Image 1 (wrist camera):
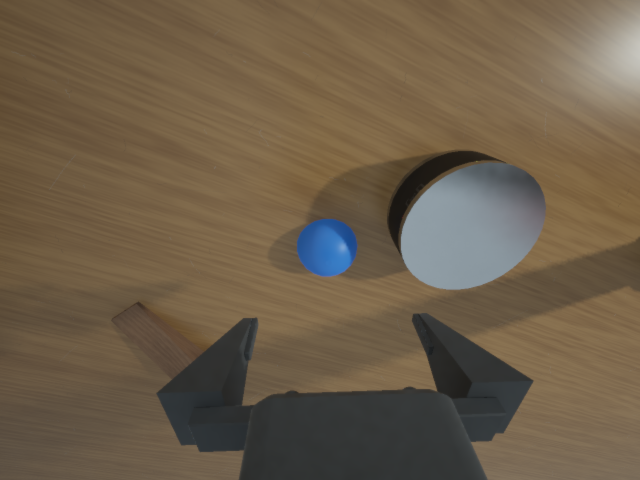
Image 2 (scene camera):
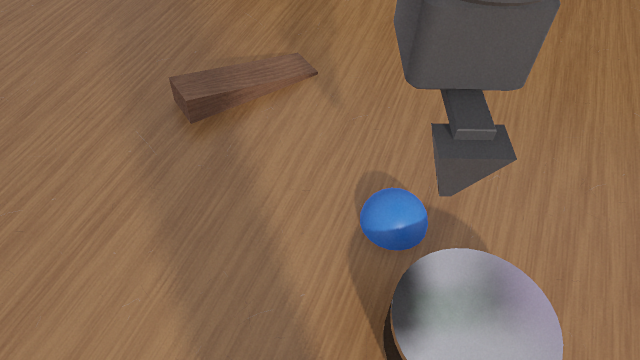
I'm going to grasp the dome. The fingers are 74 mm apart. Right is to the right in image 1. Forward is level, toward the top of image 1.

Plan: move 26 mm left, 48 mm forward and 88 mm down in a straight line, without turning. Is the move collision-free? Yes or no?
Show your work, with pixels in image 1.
Path of the gripper's tip: (335, 318) to (287, 170)
Height above the table: 82 mm to -7 mm
After 97 mm, a finger hits the table at (349, 173).
Answer: No
